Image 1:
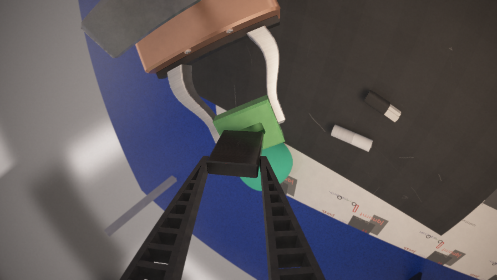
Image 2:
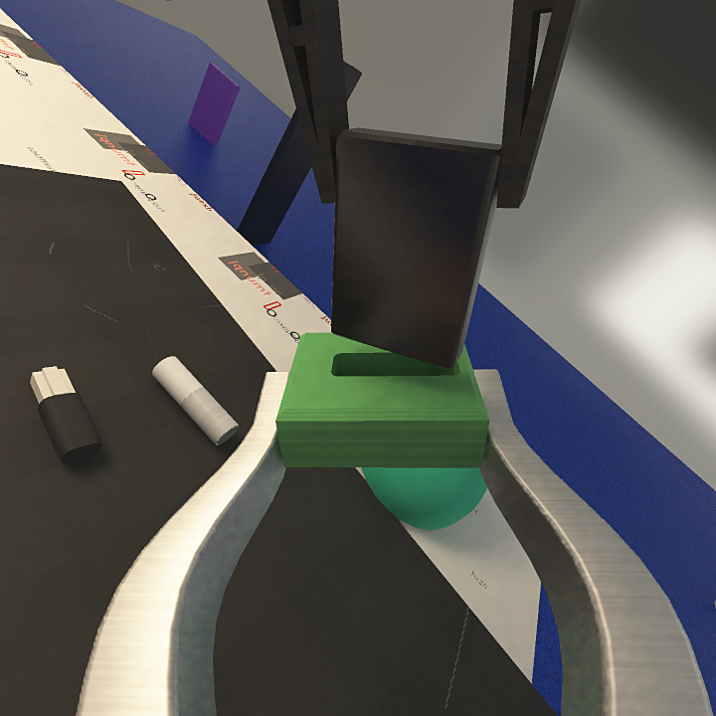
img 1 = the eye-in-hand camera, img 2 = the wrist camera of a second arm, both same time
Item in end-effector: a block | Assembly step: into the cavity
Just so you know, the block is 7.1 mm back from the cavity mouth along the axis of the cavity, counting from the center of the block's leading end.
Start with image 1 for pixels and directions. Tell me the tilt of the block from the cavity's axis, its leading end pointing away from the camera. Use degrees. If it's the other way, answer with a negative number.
-3

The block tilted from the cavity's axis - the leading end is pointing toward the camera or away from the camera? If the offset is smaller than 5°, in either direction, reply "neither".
neither

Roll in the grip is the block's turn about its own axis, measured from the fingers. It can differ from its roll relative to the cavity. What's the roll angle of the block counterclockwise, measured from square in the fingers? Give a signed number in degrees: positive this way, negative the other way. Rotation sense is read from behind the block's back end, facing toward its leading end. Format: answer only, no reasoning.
0

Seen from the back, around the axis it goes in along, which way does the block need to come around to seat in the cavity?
Counterclockwise

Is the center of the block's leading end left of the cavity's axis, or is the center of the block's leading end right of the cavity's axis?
Left

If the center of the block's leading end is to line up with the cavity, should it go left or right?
Right

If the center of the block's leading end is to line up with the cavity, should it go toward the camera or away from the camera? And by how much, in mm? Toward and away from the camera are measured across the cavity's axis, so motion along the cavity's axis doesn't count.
Away, 1.8 mm

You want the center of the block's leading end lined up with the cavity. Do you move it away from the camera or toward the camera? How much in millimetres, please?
Away, 1.8 mm
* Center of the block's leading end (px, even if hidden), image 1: (243, 136)
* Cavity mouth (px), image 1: (245, 134)
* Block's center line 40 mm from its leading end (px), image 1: (232, 167)
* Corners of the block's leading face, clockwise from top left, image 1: (224, 130), (263, 132), (262, 142), (224, 140)
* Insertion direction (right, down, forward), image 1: [0.05, -0.43, 0.90]
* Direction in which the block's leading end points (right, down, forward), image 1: [0.14, -0.46, 0.88]
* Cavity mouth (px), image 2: (394, 363)
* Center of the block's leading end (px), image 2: (395, 343)
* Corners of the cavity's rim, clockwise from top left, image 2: (334, 353), (454, 351), (461, 375), (330, 376)
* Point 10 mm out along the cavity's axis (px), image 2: (395, 327)
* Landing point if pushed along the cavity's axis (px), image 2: (394, 368)
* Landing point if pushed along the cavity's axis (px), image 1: (244, 132)
